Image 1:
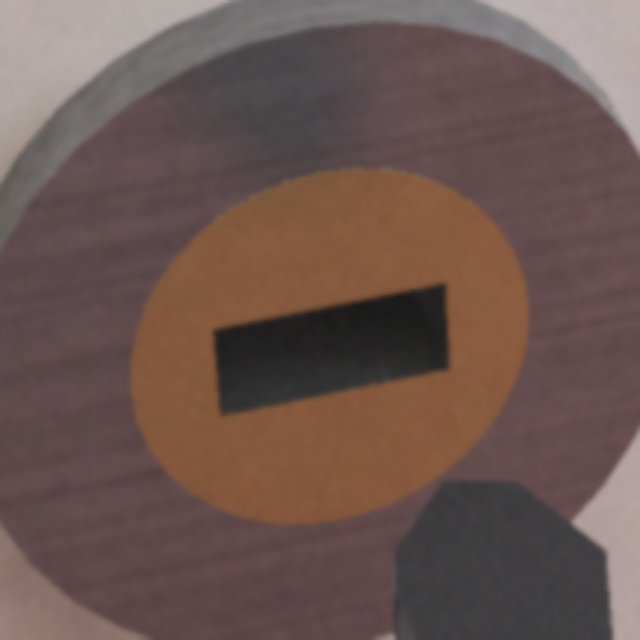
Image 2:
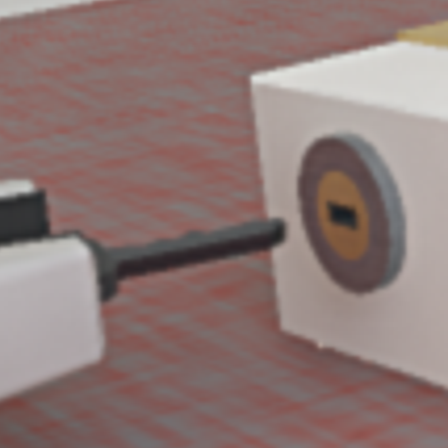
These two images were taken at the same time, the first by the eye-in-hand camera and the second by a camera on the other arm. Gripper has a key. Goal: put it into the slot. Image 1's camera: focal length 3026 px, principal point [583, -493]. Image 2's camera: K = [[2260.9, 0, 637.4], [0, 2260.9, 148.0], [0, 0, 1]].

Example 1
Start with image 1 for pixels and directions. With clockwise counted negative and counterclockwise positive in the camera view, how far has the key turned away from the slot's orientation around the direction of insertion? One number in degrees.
-4°
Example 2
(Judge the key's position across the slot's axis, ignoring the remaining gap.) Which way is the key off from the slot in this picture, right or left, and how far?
Right, 2 mm
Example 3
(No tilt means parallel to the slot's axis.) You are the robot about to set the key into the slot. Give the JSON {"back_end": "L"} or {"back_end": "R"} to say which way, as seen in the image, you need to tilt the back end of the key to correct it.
{"back_end": "R"}
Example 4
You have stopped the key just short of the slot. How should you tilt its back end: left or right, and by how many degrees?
Right, 14°
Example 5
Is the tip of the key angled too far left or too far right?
Too far right
